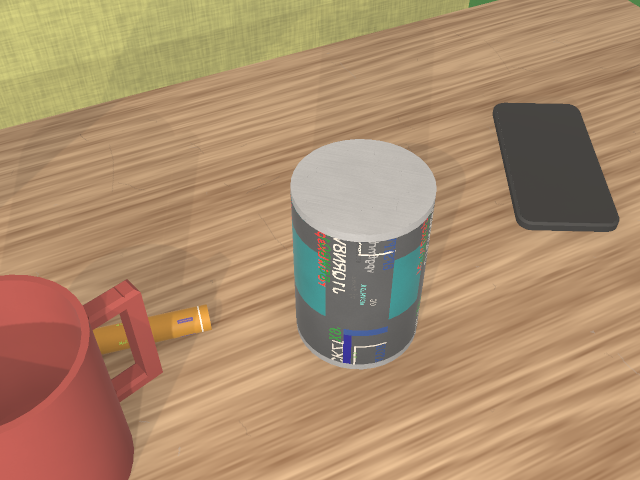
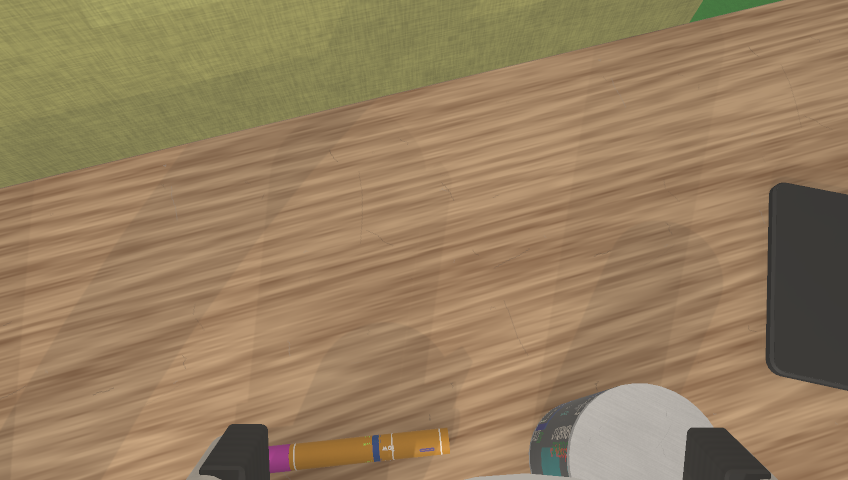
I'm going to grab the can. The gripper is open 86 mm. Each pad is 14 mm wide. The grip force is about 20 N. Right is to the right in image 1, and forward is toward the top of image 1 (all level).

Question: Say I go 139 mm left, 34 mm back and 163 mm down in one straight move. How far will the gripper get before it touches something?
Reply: All the way
